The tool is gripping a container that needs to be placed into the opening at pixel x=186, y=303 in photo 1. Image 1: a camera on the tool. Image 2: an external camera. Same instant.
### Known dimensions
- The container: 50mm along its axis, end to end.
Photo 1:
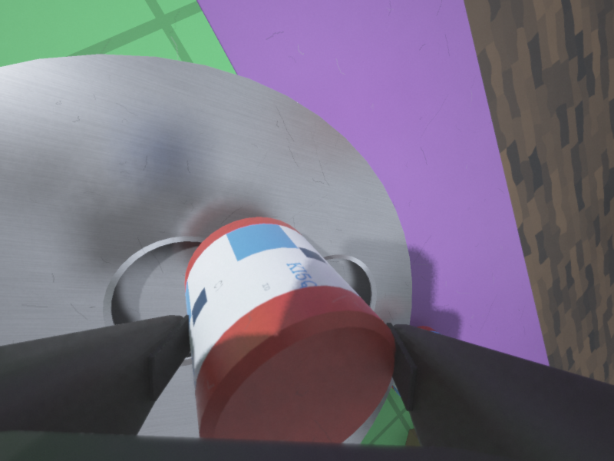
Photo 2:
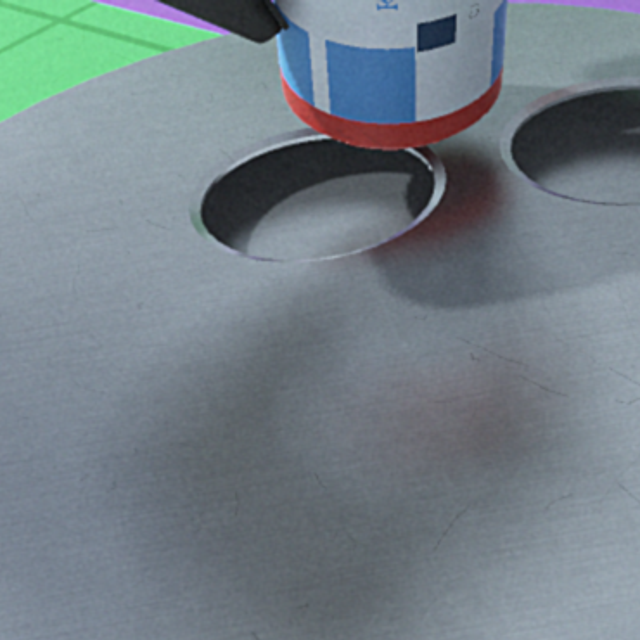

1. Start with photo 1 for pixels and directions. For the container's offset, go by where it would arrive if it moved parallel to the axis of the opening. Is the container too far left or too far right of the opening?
right

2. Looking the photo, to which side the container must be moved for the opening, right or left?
Left

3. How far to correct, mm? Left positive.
23.4 mm

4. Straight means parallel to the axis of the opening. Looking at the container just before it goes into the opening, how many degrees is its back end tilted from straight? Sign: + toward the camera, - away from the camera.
-11.3°

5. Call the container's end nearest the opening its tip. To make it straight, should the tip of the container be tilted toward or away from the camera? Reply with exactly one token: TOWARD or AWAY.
AWAY

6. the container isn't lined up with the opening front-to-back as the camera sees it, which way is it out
forward, toward the camera
